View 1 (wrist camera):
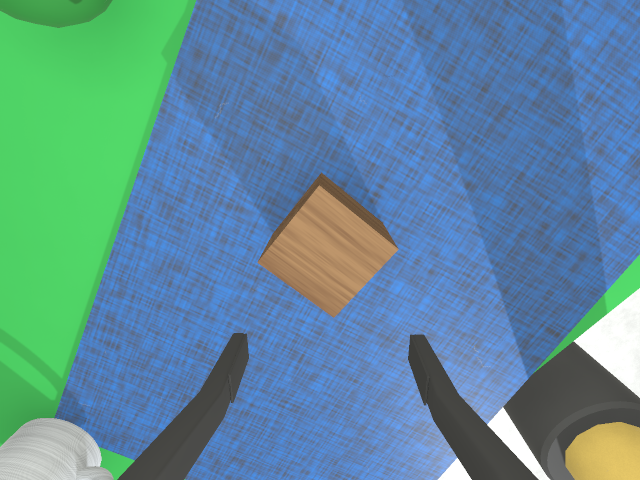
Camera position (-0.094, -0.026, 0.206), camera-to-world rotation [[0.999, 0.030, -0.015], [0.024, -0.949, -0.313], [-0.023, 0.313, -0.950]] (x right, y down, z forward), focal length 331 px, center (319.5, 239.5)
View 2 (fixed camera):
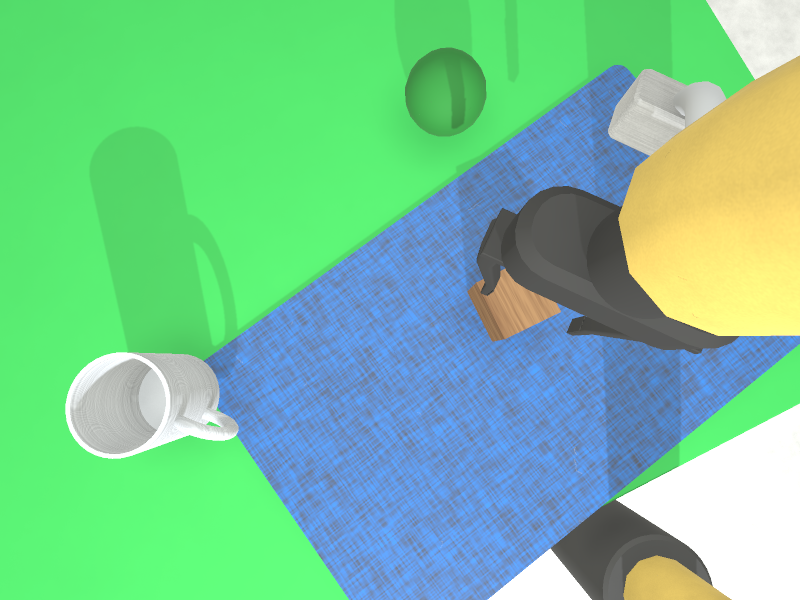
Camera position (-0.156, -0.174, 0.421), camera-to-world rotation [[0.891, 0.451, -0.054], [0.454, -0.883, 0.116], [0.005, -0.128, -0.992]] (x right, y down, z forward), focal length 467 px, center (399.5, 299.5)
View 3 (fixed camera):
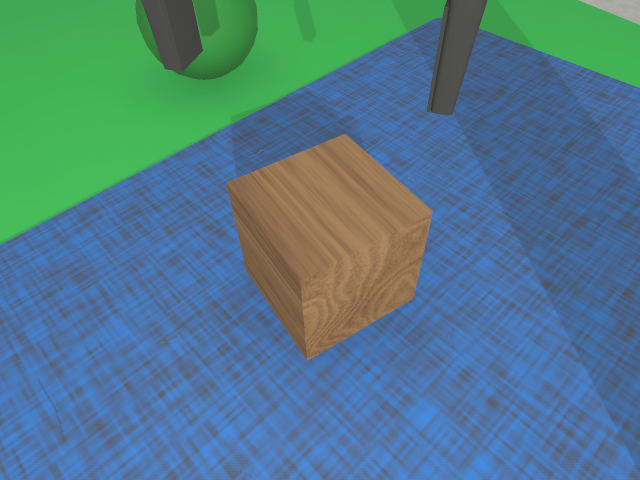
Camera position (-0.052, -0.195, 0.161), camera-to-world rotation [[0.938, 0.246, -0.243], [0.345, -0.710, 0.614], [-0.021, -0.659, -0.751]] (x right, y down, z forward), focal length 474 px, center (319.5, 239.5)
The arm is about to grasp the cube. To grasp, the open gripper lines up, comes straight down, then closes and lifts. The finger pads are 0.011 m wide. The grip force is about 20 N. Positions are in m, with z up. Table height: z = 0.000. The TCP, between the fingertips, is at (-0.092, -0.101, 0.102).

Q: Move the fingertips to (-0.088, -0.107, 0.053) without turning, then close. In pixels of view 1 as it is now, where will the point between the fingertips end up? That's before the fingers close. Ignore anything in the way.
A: (335, 297)

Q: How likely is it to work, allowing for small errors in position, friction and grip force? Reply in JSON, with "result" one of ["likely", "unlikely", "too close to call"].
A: {"result": "unlikely"}
